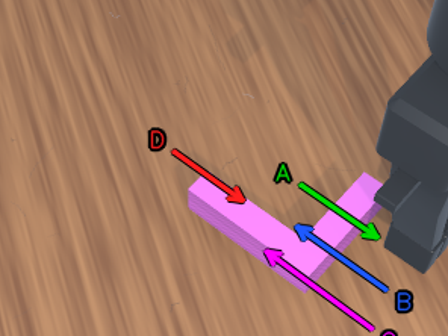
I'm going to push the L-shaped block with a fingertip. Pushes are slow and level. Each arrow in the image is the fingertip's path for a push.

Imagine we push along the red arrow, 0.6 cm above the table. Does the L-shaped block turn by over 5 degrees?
No.
